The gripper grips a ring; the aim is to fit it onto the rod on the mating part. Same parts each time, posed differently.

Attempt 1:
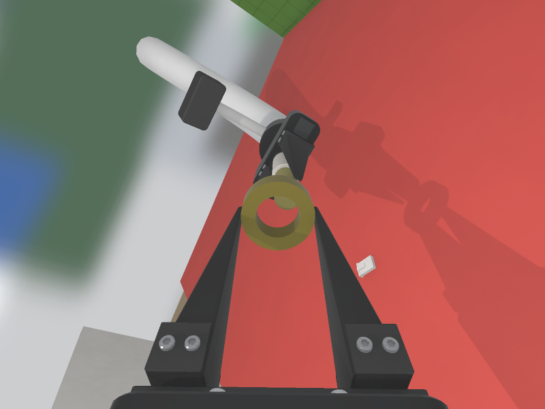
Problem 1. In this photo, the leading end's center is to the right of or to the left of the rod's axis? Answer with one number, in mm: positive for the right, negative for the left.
-7
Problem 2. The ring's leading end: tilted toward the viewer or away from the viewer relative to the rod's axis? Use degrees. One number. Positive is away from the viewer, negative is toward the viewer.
-1
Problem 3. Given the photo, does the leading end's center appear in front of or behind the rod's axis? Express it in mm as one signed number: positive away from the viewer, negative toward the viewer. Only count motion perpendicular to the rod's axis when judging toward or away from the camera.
3
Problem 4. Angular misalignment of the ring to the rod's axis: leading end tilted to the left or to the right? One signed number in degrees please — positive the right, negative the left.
-1
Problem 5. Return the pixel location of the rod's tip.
(287, 198)
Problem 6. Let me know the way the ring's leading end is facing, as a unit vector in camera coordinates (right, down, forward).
[0.00, -0.35, 0.94]
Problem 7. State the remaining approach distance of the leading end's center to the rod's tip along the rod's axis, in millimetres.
10 mm

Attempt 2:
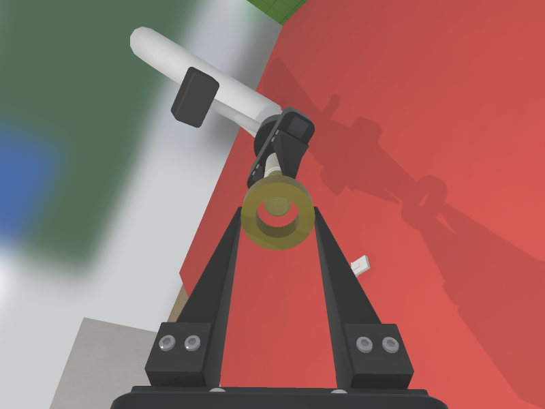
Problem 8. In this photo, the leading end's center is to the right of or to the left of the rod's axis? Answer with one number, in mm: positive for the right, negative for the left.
0
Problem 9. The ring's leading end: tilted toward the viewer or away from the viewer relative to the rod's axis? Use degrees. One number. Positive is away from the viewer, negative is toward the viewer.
0
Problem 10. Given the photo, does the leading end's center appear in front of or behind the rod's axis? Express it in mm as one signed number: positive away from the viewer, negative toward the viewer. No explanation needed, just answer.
0
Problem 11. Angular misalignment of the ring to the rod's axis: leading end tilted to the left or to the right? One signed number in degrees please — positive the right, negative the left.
0
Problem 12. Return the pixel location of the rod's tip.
(277, 205)
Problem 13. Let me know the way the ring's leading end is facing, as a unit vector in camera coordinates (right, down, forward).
[0.02, -0.38, 0.93]
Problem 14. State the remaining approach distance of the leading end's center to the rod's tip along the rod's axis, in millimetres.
5 mm

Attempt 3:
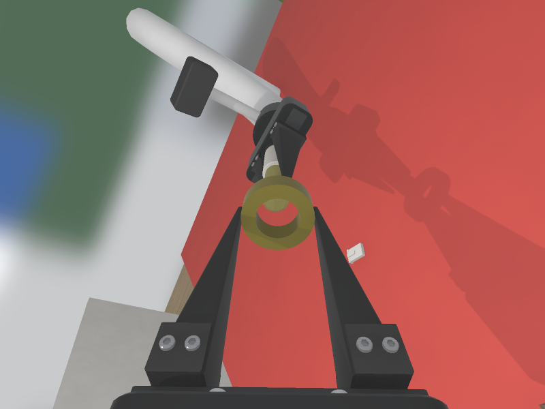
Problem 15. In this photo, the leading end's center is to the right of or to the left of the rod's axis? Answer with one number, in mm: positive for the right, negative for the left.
1
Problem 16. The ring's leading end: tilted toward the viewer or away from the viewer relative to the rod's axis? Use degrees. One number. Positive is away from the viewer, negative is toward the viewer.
0
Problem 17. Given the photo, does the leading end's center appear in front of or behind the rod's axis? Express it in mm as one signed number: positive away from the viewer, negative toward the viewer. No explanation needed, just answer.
-3
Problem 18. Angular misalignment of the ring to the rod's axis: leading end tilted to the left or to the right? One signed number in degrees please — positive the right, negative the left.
0
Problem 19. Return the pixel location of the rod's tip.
(275, 201)
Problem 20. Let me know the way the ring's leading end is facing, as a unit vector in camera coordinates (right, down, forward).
[0.02, -0.44, 0.90]
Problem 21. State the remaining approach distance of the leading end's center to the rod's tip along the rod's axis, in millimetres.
15 mm

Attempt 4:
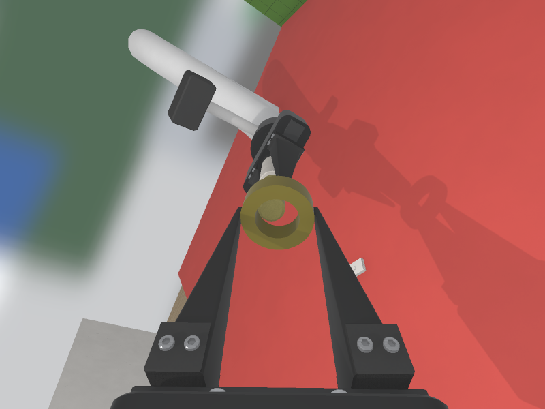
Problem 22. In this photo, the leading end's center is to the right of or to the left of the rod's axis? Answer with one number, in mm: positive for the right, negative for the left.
4
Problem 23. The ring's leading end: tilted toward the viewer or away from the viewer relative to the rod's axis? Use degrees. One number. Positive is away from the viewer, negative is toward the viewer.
-5
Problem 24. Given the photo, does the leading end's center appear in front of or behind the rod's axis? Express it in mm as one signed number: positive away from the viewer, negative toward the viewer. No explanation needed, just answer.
-4
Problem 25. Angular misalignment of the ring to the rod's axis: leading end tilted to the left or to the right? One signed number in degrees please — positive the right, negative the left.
3
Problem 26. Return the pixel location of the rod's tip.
(271, 210)
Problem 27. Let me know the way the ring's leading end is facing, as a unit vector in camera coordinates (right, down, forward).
[0.08, -0.46, 0.89]
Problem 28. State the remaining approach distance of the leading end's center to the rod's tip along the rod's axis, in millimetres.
5 mm

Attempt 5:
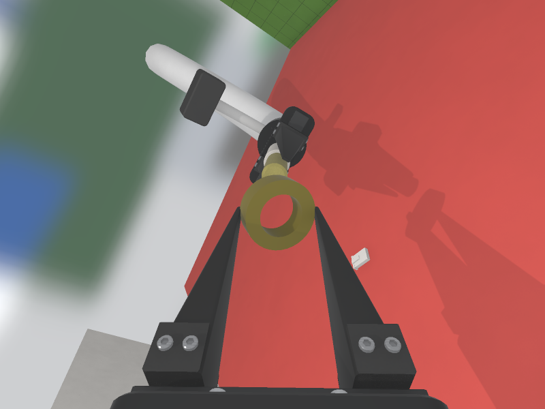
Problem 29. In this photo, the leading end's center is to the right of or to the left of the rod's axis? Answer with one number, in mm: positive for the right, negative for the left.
0
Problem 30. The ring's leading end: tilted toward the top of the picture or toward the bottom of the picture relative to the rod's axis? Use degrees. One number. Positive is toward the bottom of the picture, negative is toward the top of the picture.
0
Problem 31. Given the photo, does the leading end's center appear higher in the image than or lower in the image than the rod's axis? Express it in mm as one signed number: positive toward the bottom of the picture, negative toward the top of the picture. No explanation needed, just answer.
16
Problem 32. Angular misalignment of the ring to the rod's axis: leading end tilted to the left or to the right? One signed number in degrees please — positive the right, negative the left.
-21
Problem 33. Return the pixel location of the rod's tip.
(274, 176)
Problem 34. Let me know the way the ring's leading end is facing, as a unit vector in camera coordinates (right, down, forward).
[-0.31, -0.29, 0.91]
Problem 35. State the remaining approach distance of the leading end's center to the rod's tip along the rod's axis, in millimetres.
Can't tell exactly from nearly end-on: about 3 to 25 mm. A side view would help.
